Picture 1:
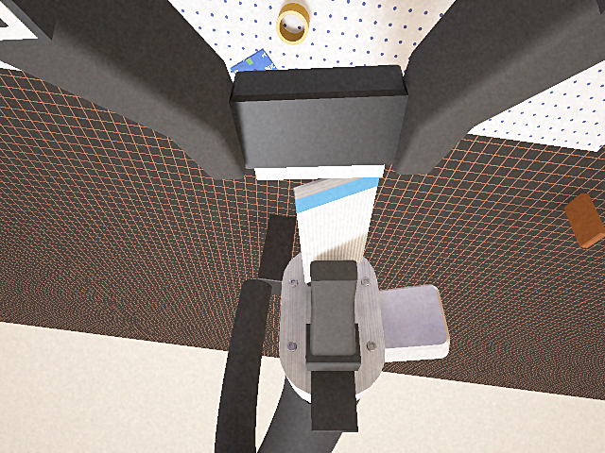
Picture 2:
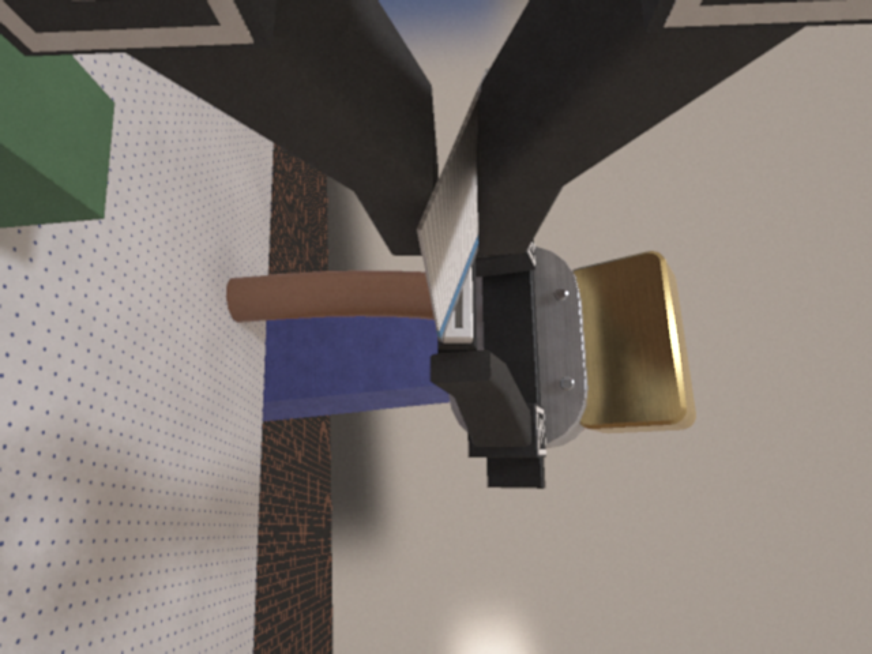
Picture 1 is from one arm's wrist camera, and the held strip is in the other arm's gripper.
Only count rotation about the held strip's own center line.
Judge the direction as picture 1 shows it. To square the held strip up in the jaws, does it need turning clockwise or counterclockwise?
clockwise
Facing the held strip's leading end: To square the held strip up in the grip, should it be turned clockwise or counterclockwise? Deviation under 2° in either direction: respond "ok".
clockwise
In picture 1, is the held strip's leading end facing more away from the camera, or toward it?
toward
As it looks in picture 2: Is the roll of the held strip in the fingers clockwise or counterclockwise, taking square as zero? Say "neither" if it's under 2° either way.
clockwise
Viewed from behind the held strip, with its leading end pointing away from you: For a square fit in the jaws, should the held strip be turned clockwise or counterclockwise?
counterclockwise
